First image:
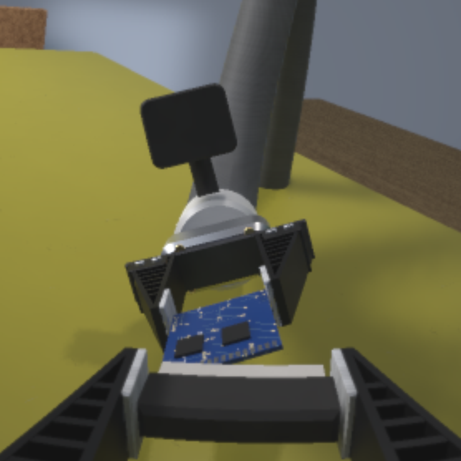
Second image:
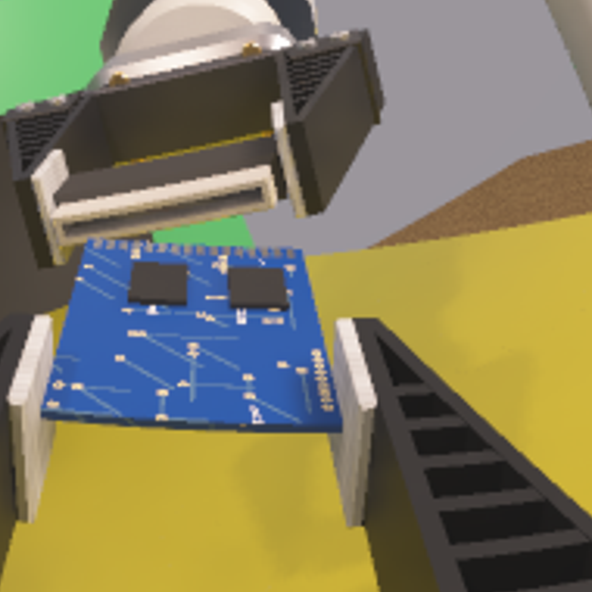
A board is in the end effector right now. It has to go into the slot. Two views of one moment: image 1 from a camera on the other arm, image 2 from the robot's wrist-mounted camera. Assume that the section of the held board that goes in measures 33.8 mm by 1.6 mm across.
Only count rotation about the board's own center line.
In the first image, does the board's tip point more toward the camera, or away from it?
Toward

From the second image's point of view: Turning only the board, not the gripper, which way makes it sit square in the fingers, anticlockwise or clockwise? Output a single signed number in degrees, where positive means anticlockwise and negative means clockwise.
3
